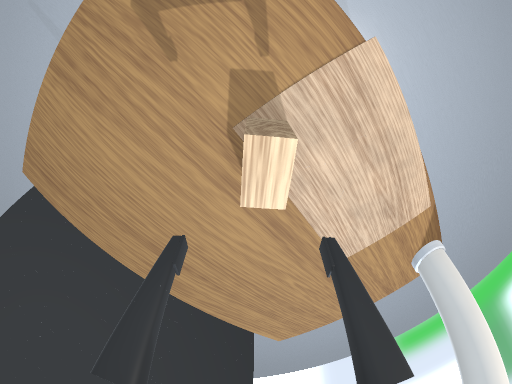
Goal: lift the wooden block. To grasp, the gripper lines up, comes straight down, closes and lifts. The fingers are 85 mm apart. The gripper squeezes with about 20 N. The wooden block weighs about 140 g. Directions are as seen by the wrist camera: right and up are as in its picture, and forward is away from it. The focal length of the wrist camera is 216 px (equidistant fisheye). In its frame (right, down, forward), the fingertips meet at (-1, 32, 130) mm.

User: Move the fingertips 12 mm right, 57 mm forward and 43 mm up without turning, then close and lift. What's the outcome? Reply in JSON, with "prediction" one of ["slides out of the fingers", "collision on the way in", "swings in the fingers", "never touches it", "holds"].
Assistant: {"prediction": "never touches it"}
